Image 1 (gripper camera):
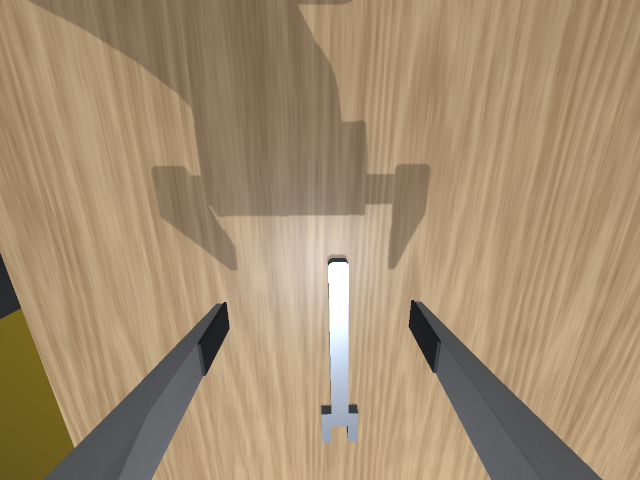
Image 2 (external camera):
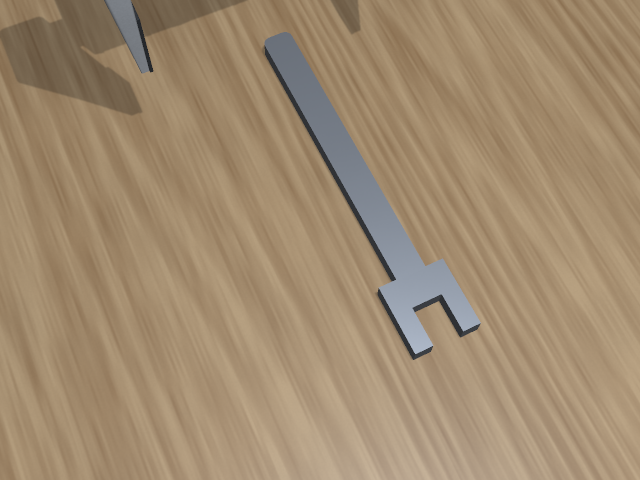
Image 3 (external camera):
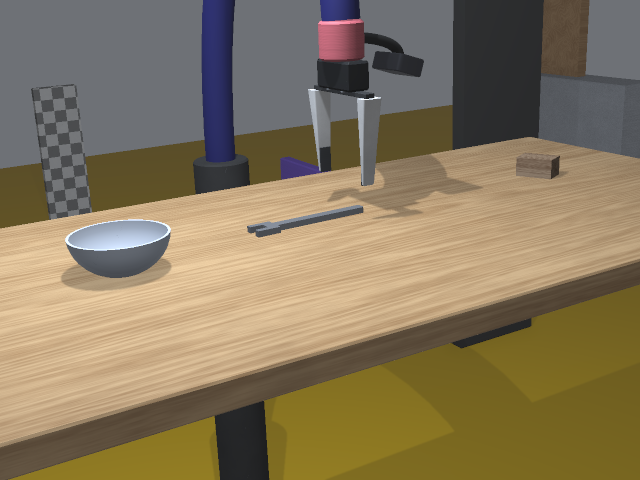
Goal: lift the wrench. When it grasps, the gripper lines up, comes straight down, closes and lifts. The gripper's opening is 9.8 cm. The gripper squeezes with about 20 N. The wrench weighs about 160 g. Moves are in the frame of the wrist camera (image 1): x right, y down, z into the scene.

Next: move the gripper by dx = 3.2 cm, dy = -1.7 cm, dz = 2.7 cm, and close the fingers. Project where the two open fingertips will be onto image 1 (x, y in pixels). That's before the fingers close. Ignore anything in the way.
(292, 276) and (445, 274)

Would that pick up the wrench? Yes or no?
No

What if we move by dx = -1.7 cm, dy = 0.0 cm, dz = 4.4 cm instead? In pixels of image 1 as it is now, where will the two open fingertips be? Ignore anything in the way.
(225, 297) and (365, 296)

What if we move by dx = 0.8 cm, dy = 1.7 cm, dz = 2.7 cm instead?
(255, 330) and (407, 328)
